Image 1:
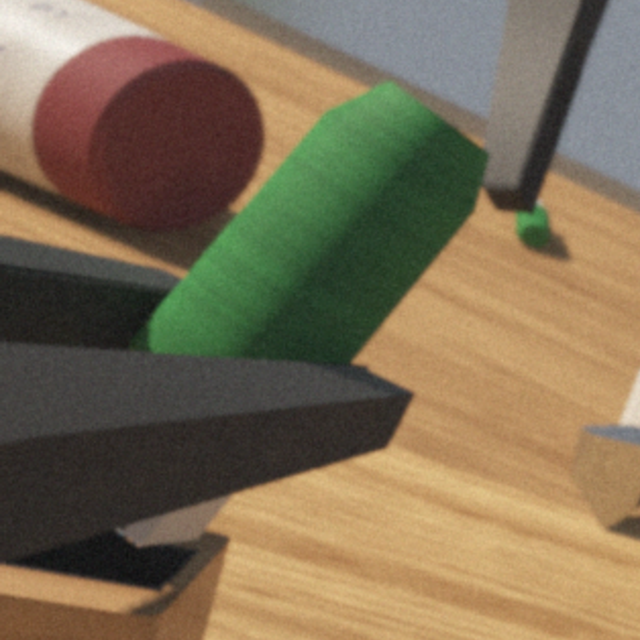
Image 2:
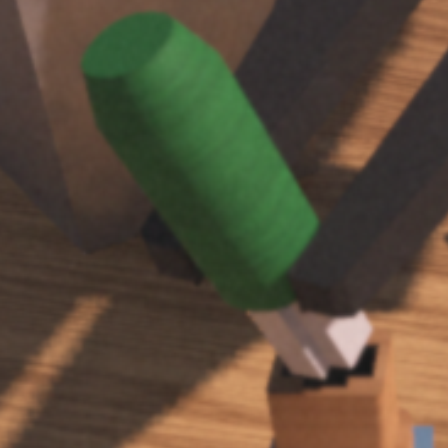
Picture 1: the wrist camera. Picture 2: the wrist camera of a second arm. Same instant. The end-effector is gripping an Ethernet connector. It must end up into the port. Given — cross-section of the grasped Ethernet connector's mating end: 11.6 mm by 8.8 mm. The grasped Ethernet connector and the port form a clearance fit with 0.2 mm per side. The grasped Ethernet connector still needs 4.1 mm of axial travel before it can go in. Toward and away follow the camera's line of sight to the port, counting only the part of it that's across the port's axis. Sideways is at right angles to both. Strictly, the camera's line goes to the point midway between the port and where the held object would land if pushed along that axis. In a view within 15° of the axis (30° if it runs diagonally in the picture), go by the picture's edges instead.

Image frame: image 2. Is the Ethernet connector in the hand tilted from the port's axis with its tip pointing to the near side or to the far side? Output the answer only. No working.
far side

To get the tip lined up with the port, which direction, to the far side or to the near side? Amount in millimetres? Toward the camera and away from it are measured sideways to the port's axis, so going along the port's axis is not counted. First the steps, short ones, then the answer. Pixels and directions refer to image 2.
Image 2: tip at [326, 344], port at [330, 360]
Image 1: tip at [117, 510], port at [99, 556]
Let g be the gap along the axis, d the offset away from image 2's camera, and s the offset to the right in image 2
s ≈ -0.3 mm
In image 2 it looks 2.2 mm out along the axis: 0.8 g + 0.6 d = 2.2
In image 1 it looks 4.4 mm out along the axis: 0.82 g - 0.57 d + 0.08 s = 4.4
Solving: g = 4.1 mm, d = -1.8 mm
Answer: far side, 1.8 mm

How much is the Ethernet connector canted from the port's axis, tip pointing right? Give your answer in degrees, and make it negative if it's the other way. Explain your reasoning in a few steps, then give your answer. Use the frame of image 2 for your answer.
Tip at [326, 344]
30 mm back along its center line: [219, 183]
If it were straight, that would be at [301, 139]
The difference has a component of 85.9 px left
At about 8.78 px/mm, that's 85.9 / 8.78 = 9.8 mm
Its top leans asin(9.8 / 30) = 19° that way, so its tip points right
Answer: 19

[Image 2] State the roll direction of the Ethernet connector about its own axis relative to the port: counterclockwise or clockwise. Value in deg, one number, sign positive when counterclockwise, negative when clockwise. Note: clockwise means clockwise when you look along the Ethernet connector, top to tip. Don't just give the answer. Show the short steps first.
Across its tip, its midline runs from [312, 370] to [340, 318]
Matched to the port, that would run from [324, 369] to [329, 319]
So it's rolled about 23° clockwise
Answer: -23
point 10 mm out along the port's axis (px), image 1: [118, 468]
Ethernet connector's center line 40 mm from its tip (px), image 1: [381, 191]
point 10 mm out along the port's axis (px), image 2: [323, 299]
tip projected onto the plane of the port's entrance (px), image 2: [329, 368]
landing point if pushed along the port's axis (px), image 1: [109, 545]
